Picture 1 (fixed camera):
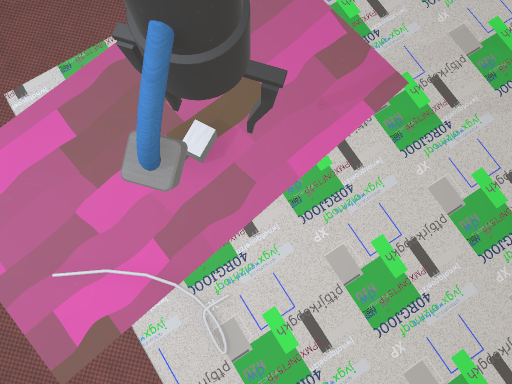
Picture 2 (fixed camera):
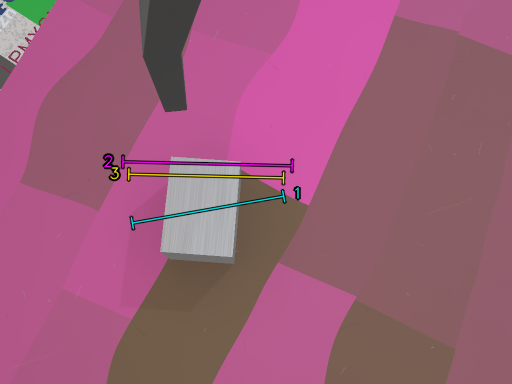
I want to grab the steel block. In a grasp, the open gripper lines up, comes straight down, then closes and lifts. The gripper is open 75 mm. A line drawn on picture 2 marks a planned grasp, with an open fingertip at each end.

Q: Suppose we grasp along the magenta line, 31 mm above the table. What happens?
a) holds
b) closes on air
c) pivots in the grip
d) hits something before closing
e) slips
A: b
